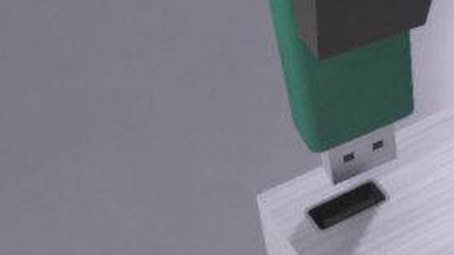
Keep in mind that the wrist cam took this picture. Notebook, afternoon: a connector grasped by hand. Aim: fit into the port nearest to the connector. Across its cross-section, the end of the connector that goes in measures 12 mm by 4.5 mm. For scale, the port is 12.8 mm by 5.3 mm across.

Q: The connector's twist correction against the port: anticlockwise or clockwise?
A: The twist correction is anticlockwise.

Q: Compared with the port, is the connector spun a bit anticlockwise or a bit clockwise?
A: clockwise

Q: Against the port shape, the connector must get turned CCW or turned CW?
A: CCW

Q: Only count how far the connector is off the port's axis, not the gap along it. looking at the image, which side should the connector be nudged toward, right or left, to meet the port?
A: left

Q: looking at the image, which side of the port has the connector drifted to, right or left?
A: right

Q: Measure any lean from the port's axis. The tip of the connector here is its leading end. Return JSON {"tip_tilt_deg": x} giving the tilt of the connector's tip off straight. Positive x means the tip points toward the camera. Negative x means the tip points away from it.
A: {"tip_tilt_deg": -5}

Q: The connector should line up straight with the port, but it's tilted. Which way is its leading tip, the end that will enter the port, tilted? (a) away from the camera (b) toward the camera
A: a

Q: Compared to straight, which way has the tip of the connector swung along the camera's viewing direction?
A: Away from the camera

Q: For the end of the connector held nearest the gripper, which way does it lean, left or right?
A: left

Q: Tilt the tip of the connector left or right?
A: Left

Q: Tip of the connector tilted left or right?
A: Right

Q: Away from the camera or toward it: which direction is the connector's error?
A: Away from the camera.

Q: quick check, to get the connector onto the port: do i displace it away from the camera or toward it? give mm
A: toward the camera, 5.4 mm
